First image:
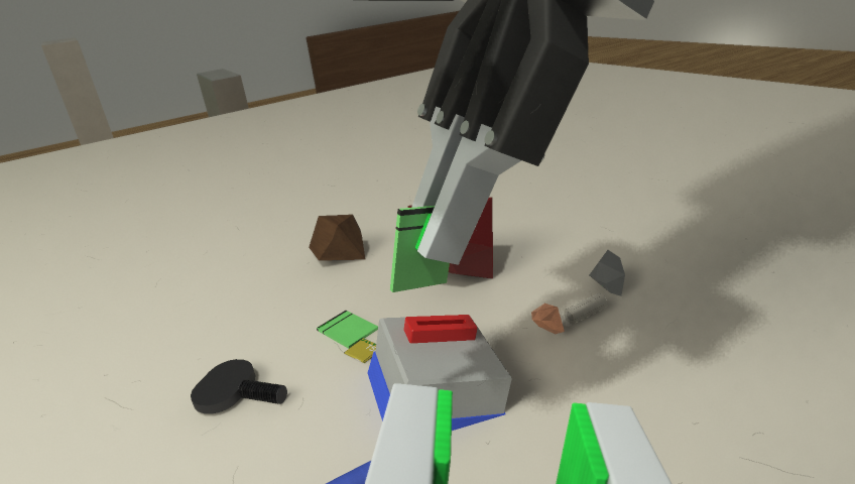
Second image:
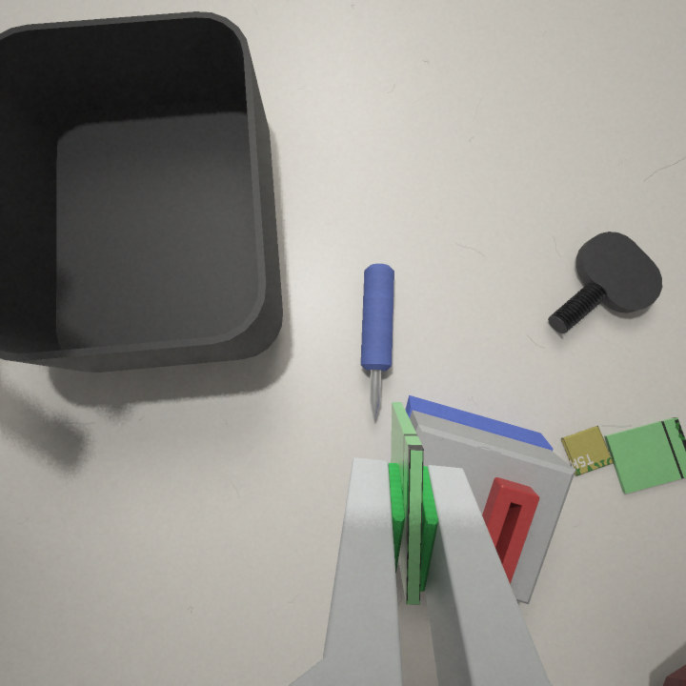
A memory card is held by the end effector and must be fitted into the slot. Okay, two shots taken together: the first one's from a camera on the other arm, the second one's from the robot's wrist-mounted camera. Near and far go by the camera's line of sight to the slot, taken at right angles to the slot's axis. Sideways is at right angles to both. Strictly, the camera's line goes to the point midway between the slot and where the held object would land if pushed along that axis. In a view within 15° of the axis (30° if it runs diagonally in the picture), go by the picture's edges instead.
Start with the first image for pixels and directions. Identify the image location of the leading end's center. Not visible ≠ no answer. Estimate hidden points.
(418, 286)
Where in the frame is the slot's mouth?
(441, 322)
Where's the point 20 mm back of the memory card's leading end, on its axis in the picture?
(424, 237)
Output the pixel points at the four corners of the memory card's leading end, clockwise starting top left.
(389, 290), (443, 281), (446, 283), (392, 292)
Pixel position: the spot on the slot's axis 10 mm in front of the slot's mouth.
(444, 304)
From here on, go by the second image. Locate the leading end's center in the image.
(395, 455)
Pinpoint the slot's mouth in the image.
(504, 539)
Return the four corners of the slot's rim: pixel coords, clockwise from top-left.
(511, 502), (522, 506), (498, 576), (487, 573)
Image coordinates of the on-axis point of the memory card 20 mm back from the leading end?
(405, 494)
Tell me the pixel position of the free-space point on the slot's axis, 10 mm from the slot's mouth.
(514, 557)
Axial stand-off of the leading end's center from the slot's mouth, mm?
48 mm
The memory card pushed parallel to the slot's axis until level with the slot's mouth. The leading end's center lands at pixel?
(386, 405)
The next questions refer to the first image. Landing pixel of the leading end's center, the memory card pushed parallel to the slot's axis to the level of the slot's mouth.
(404, 389)
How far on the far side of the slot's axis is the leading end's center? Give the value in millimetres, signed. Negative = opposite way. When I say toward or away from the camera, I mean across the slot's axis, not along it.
-59
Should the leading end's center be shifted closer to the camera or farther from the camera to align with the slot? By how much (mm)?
59 mm farther
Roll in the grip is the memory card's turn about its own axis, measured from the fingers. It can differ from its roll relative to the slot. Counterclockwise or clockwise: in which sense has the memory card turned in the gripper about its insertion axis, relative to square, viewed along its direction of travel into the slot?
Counterclockwise
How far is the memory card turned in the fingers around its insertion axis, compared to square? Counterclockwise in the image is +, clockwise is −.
5°
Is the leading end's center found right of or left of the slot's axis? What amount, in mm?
12 mm left
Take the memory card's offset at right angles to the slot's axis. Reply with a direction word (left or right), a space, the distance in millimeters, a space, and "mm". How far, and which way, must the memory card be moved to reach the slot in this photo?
right 12 mm
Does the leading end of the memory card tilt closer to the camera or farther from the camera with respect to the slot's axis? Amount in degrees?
1° closer
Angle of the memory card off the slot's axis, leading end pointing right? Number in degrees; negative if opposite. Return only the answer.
+1
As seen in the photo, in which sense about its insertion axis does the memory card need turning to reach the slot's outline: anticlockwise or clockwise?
clockwise
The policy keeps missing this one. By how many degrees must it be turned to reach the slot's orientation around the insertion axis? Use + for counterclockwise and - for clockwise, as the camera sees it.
-15°
